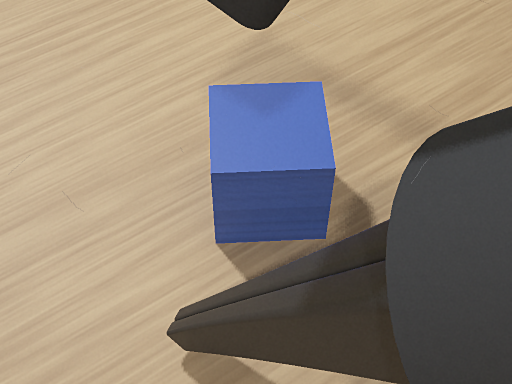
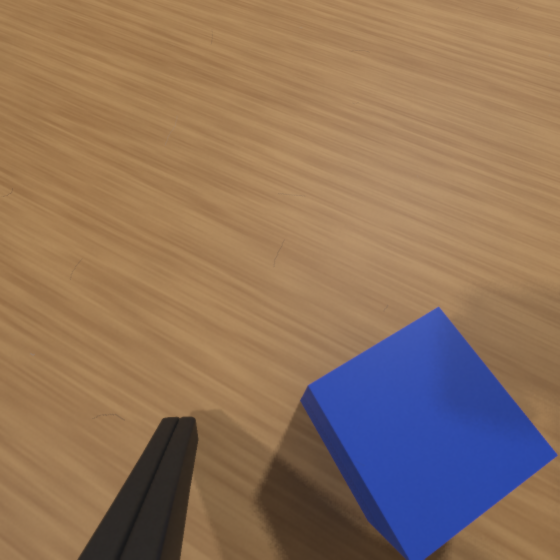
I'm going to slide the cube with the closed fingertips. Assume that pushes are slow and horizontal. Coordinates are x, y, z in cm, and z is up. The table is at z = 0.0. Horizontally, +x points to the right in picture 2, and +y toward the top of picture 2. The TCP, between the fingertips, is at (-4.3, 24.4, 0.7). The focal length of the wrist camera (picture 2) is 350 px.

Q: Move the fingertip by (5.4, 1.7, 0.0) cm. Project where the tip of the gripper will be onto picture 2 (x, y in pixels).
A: (344, 372)

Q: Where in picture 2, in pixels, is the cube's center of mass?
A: (400, 422)

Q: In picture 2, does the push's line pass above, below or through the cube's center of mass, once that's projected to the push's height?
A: Above it

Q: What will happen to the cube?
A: It slides, and turns clockwise by about 25° (seen from above).

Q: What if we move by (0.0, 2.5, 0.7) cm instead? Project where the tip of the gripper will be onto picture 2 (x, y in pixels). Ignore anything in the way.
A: (184, 343)
